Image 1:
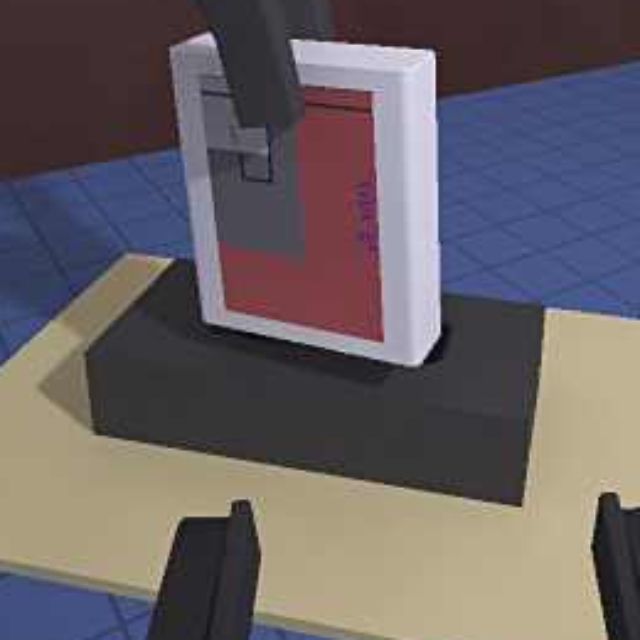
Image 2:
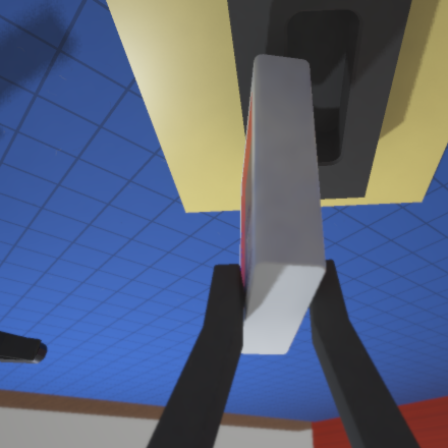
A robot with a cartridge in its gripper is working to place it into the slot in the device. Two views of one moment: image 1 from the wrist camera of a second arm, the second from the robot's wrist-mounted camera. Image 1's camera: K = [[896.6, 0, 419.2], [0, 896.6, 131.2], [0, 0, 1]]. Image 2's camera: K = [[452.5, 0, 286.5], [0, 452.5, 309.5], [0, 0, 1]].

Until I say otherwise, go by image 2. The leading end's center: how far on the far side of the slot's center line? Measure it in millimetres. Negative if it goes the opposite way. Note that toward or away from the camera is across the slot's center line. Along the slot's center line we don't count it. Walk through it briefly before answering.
Image 2: leading end at (270,134), slot at (318,102)
Image 1: leading end at (319,326), slot at (329,324)
Let g be the gap along the axis, d the offset away from image 2's camera, and s the offset to the right in image 2
s ≈ -17.6 mm
In image 2 it looks 7.7 mm out along the axis: 0.69 g + 0.72 d + 0.05 s = 7.7
In image 1 it looks -0.4 mm out along the axis: 0.85 g - 0.13 d + 0.52 s = -0.4
Solving: g = 10.6 mm, d = 1.8 mm
So: 1.8

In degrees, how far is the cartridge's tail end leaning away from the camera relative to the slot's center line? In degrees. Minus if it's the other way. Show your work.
If it were straight, the cartridge would be seen about 46° from end-on
It's seen about 43° from end-on
Its tail end leans 46 - 43 = 3° towards the camera, so its leading end points away from the camera
So: -3

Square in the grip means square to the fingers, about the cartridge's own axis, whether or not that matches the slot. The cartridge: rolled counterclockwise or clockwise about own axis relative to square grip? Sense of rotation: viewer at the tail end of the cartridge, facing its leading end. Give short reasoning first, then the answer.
Across its leading end, its midline runs from (246,132) to (293,137)
Square in the fingers, that would run from (246,135) to (293,133)
So it's rolled about 10° clockwise
So: Clockwise

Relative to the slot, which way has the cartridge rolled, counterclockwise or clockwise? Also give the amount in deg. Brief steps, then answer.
Across its leading end, its midline runs from (246,132) to (293,137)
Matched to the slot, that would run from (246,135) to (293,133)
So it's rolled about 10° clockwise
So: Clockwise, 10°
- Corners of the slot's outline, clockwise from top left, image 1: (233,289), (453,319), (439,364), (201,329)
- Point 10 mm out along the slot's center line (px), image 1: (329,291)
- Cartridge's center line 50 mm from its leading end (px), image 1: (305,135)
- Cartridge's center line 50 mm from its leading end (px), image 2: (273,258)
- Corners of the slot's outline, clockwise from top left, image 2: (287,14), (361,11), (340,163), (289,165)
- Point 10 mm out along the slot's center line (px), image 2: (320,124)
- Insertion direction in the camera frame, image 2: [-0.05, -0.92, 0.38]
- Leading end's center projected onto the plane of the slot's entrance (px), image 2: (269,111)
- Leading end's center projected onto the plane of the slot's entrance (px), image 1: (319,363)
